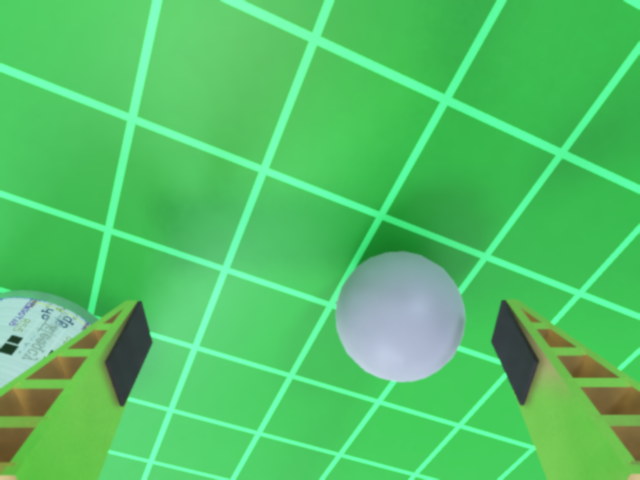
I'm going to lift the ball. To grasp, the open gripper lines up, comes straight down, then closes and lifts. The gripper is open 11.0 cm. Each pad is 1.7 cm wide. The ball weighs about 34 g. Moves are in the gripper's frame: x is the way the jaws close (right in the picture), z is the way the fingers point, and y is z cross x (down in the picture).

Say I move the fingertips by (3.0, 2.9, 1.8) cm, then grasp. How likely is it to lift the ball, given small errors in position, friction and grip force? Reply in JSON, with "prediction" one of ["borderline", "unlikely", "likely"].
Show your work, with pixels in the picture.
Open fingertips: (255, 348) and (542, 348)
Their height above the table: 2.8 cm
Way in: clear.
The fingers overlap it by 1.9 cm from their tips.
Width at the pads: 4.4 cm
Once gripped, the pads press on it about 15° from head-on.
Weight: about 34 g
Center of mass: (398, 315), 1.3 cm horizontally from the middle of where it's gripped
The pads can hold that.
Answer: {"prediction": "likely"}
